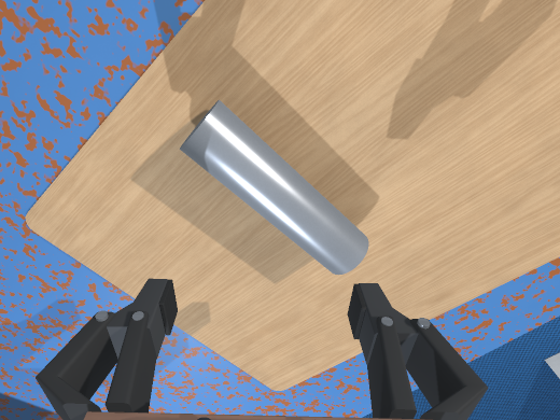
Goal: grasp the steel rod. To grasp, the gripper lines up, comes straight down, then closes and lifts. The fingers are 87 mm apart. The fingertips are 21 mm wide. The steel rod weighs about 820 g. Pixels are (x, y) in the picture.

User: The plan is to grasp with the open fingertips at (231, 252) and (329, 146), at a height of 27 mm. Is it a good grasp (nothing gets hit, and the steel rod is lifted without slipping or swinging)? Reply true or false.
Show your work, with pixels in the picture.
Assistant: Way in: clear.
The fingers overlap it by 7 mm from their tips.
They meet a corner or a slope.
That's too steep for friction to hold.
Answer: false
